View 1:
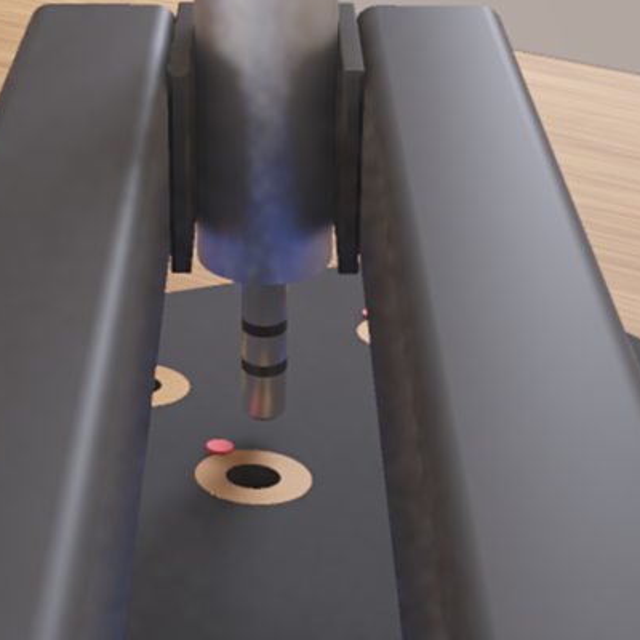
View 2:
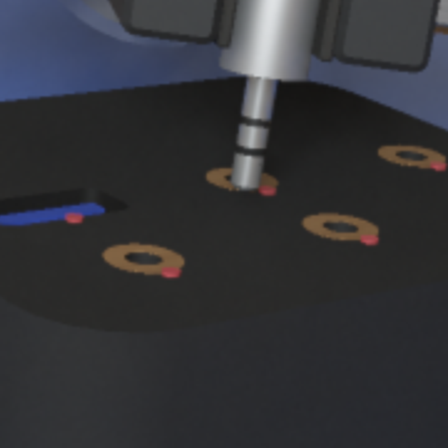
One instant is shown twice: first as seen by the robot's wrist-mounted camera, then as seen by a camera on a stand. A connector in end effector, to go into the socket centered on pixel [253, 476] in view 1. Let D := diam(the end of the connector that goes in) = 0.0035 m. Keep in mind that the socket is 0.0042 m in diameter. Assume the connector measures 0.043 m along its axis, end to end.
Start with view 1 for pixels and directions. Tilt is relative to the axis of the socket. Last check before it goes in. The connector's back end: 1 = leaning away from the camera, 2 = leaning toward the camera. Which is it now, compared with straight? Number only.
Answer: 2
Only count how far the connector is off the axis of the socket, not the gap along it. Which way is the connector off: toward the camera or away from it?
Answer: Away from the camera, 8.2 mm.
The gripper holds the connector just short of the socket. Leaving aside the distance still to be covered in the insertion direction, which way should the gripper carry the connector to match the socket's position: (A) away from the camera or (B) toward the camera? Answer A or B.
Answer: B
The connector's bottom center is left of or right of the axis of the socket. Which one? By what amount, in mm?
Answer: Right, 0.5 mm
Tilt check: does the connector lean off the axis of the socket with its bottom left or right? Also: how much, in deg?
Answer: Right, 3.5 degrees
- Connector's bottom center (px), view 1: (264, 412)
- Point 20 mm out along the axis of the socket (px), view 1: (272, 222)
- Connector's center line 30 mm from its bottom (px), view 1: (265, 54)
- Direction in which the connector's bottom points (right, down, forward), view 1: [-0.01, 0.92, 0.39]
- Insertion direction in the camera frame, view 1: [-0.07, 0.96, 0.27]
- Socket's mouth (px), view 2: (241, 179)
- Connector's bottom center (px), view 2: (244, 188)
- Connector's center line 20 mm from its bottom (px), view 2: (272, 21)
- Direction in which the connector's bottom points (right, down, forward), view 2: [-0.14, 0.97, 0.22]
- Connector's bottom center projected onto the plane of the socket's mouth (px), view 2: (242, 200)
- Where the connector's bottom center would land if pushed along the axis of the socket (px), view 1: (262, 430)
